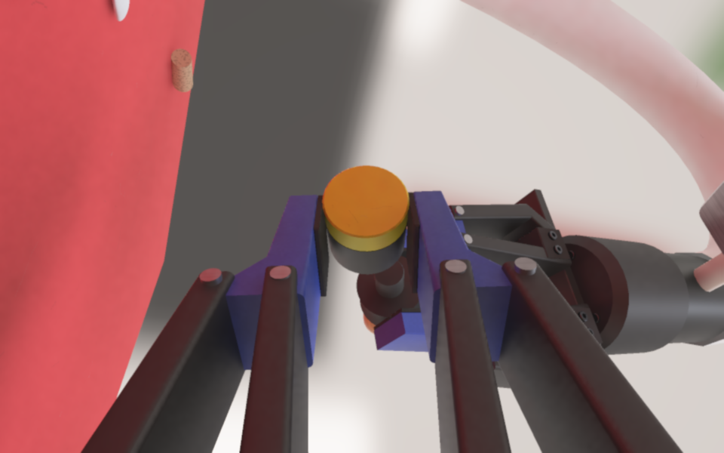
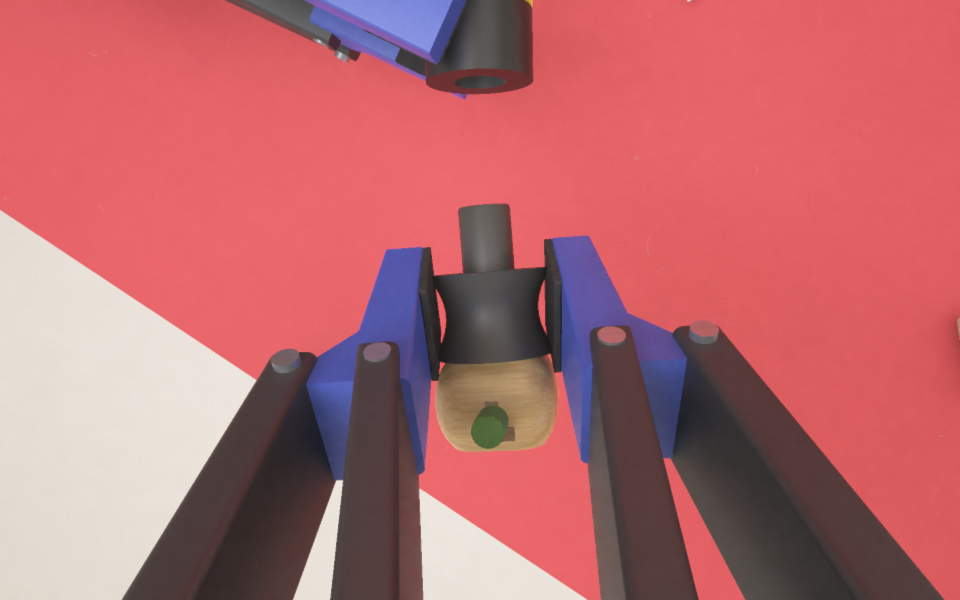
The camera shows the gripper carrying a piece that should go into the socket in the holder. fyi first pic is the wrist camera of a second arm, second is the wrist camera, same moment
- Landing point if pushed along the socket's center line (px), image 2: [480, 73]
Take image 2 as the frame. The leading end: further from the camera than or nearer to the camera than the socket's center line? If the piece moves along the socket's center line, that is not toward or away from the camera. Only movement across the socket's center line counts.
Nearer
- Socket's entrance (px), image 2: [479, 82]
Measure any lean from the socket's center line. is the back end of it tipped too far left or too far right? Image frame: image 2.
right
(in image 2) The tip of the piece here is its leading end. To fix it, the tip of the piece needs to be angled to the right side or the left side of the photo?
It needs to be angled to the right side.
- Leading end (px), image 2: [483, 206]
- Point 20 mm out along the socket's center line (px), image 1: [368, 266]
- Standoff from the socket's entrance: 28.5 mm
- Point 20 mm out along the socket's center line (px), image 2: [481, 171]
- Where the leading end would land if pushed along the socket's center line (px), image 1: [390, 235]
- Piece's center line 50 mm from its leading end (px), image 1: [390, 309]
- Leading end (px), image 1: [388, 271]
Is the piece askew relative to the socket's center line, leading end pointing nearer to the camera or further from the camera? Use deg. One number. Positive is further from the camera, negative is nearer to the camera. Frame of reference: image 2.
3
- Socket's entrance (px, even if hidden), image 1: [367, 239]
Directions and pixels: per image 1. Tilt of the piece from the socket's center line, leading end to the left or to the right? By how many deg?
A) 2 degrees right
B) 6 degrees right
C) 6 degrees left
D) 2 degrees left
D
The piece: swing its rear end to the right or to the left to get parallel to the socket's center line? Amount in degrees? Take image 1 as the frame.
Left, 2 degrees
